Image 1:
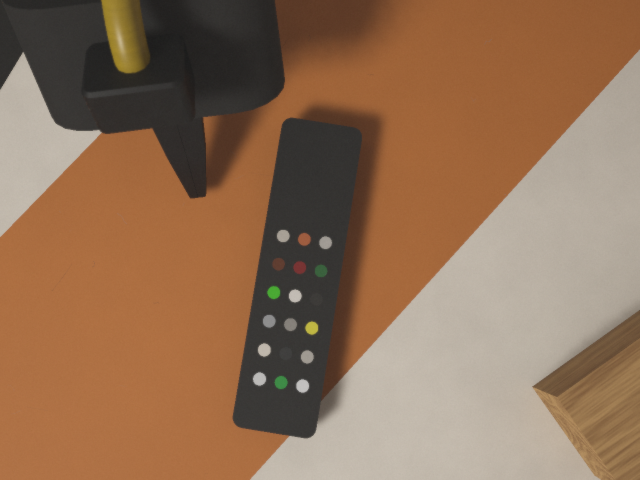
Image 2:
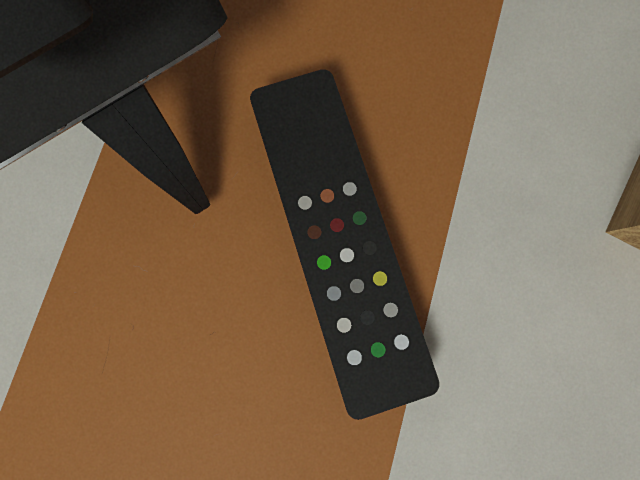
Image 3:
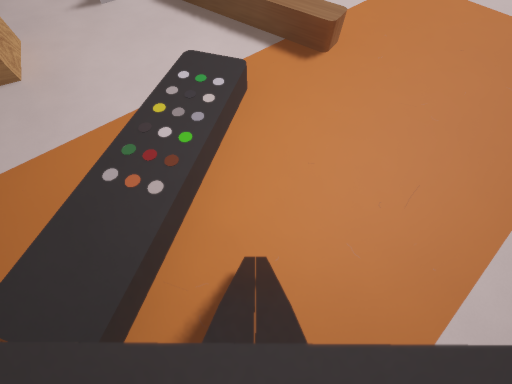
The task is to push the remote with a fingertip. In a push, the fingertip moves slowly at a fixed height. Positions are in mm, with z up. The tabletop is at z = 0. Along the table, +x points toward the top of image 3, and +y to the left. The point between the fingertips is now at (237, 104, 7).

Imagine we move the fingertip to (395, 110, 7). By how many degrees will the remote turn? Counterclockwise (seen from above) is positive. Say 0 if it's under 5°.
0

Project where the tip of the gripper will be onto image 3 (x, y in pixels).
(247, 54)

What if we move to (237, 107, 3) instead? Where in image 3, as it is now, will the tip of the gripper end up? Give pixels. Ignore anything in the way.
(249, 263)

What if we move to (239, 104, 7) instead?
(255, 257)

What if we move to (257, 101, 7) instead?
(260, 220)
